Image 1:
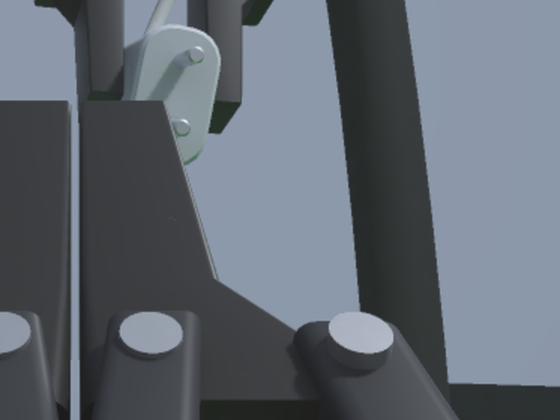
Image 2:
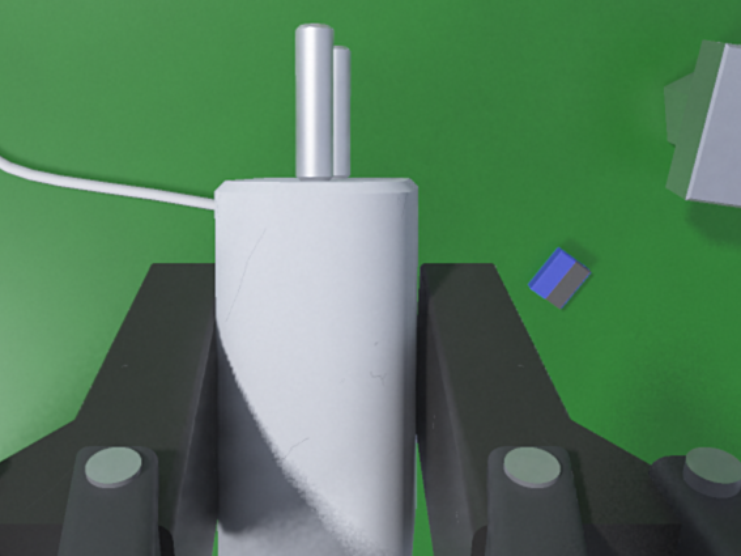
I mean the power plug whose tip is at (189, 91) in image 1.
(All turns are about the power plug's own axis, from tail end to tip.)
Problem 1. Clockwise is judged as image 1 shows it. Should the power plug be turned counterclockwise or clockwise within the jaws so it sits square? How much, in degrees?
counterclockwise, 7.4 deg
